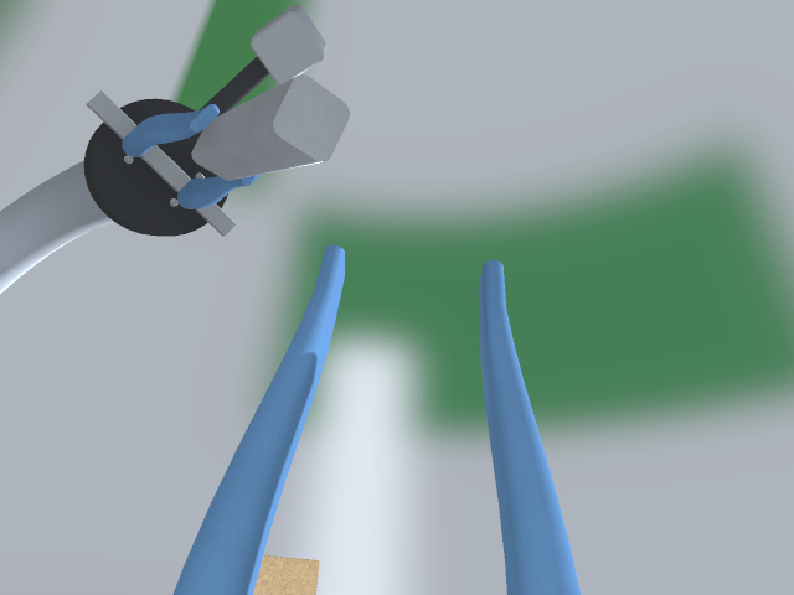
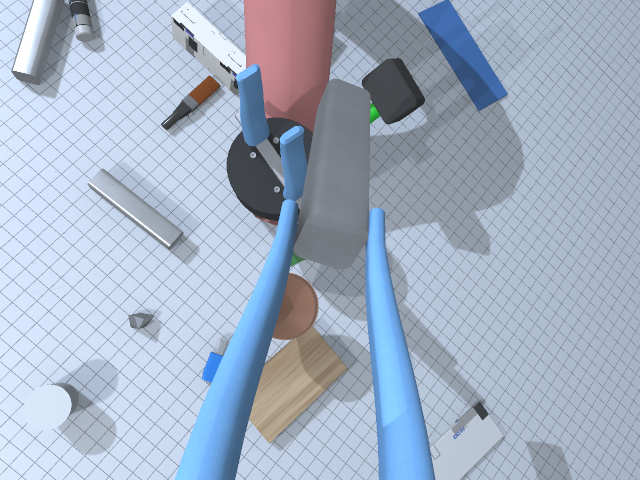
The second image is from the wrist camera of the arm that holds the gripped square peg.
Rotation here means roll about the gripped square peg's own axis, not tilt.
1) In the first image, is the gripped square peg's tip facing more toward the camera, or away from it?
toward
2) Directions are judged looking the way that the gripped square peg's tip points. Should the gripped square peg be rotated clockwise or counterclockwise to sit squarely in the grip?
counterclockwise
